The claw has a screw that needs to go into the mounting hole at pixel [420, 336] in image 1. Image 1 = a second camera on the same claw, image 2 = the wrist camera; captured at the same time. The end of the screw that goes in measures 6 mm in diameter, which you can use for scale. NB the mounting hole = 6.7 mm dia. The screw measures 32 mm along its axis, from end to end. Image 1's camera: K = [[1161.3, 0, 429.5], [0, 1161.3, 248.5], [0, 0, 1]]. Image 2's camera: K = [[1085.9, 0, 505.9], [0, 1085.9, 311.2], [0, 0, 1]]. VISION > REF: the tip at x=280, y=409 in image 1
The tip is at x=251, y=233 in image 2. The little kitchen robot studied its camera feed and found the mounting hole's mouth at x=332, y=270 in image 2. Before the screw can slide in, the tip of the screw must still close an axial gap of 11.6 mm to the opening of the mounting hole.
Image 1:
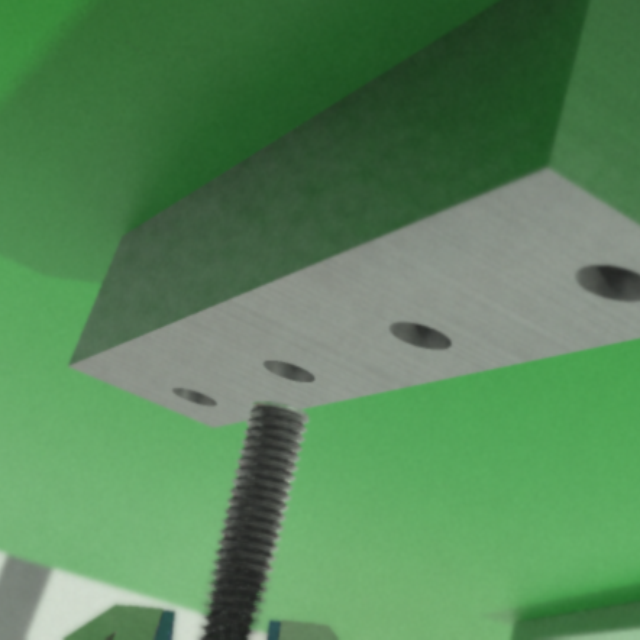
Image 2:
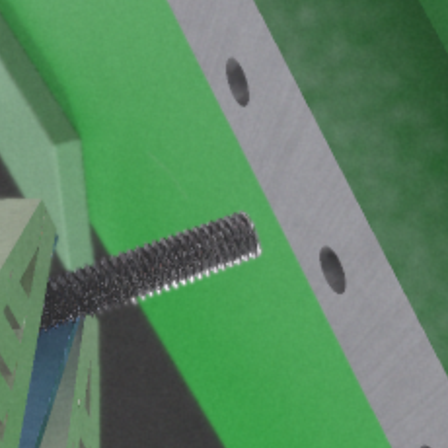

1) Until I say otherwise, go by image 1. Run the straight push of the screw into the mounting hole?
Not yet. Tilt the screw's tail end 5° left and 3° towards the camera, pivoting on its tip. Move the screw 11.2 mm right. Then slide it straight in.
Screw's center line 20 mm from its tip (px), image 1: x=230, y=619
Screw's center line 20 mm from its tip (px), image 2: x=81, y=293
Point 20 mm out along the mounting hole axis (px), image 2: x=187, y=322
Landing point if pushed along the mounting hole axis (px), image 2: x=337, y=205
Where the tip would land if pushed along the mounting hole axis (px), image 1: x=315, y=303
